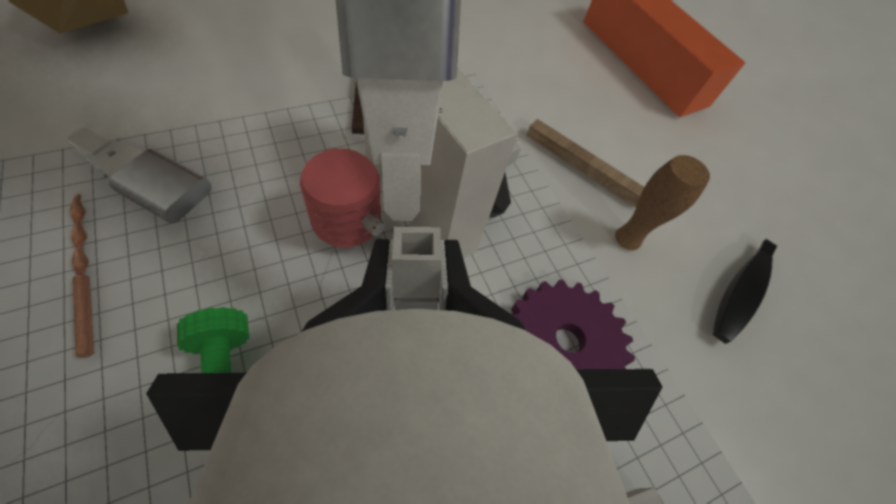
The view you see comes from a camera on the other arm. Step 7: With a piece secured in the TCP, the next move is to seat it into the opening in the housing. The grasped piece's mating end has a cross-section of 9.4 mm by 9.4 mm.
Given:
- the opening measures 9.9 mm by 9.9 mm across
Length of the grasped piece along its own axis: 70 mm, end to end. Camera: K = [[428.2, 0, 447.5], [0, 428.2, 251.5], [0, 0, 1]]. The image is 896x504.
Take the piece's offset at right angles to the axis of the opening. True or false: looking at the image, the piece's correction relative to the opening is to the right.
True
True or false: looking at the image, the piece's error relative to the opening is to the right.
False
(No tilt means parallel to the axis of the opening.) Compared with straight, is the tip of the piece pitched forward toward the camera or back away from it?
The tip is pitched forward toward the camera.
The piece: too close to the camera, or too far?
Too close
